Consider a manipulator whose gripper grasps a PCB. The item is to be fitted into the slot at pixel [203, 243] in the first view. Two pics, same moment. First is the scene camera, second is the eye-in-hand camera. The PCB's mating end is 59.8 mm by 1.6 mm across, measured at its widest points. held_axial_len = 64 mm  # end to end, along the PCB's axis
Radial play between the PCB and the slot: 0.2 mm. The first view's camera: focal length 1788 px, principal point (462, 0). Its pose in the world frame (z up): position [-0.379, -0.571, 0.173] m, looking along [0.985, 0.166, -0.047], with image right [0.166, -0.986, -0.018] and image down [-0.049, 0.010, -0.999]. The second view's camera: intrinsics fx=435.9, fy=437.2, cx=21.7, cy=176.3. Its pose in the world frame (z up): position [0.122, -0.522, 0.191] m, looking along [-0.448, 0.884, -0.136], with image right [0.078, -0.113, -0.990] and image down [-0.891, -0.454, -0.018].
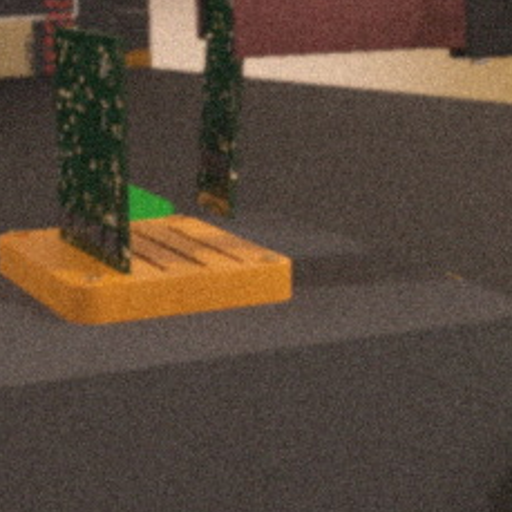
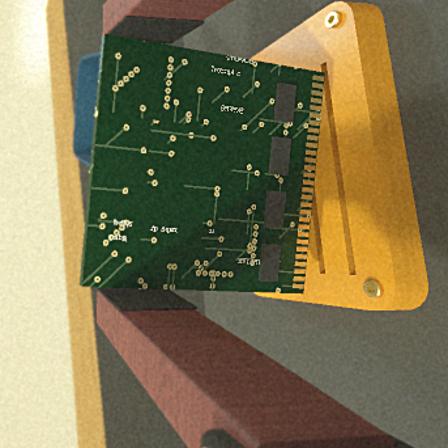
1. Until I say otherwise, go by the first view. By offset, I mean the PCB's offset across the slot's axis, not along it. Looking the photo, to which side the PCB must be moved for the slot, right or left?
Left

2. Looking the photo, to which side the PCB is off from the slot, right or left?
Right

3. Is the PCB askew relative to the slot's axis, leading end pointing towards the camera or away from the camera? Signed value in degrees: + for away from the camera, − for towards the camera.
-5

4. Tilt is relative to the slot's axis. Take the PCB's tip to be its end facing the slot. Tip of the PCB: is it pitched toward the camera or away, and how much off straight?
Toward, 5°

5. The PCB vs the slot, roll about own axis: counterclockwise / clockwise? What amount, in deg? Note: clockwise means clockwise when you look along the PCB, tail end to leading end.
Clockwise, 12°

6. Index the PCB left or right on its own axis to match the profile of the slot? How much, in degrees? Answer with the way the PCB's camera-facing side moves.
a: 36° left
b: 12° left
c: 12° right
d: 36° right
c

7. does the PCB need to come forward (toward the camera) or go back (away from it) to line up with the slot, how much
back, 5.0 mm

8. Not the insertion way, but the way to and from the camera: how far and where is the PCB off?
5.0 mm too close to the camera

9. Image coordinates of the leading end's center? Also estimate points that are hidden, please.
(213, 210)

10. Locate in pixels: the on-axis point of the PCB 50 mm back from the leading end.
(225, 22)

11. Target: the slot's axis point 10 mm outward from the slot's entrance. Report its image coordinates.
(202, 206)

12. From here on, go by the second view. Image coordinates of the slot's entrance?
(337, 164)

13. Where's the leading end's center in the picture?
(312, 183)

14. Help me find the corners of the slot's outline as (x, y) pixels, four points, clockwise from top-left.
(320, 66), (326, 63), (355, 272), (349, 272)

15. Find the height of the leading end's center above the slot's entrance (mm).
9.6 mm

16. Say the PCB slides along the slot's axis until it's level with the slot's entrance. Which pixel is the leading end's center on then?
(343, 183)

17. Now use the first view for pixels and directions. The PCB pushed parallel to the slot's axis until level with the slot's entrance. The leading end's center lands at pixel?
(214, 246)
